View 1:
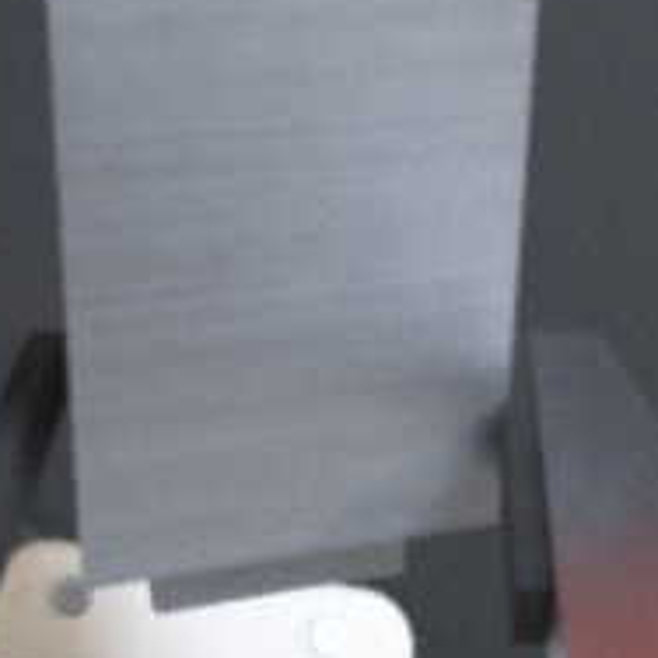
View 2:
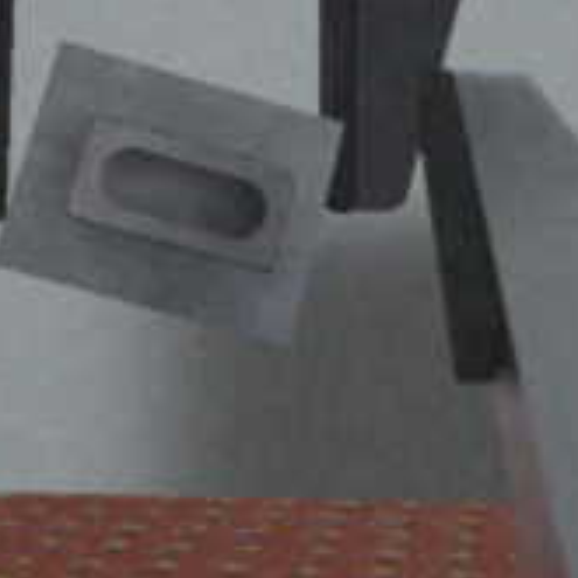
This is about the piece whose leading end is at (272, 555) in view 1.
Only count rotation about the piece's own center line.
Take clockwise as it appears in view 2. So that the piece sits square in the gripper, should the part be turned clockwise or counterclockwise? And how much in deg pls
16° counterclockwise

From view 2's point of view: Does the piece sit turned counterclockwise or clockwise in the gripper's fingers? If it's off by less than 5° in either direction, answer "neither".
clockwise
